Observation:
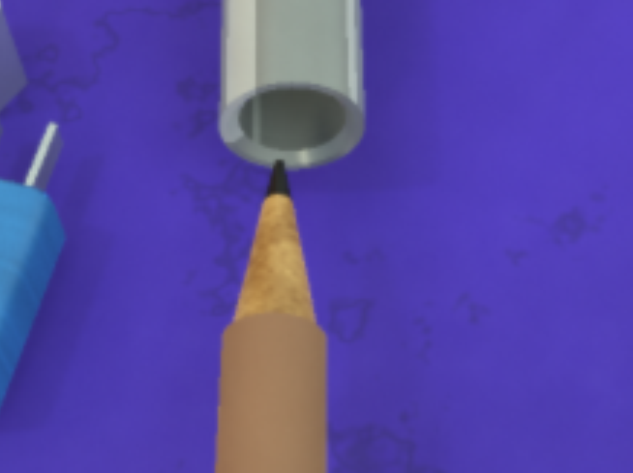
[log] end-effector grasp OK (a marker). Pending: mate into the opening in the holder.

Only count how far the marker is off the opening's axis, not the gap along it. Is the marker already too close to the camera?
Yes

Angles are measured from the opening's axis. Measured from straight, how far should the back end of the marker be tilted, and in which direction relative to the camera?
5°, away from the camera

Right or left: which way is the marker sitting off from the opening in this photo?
left

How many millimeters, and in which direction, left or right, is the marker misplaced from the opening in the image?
2 mm, left
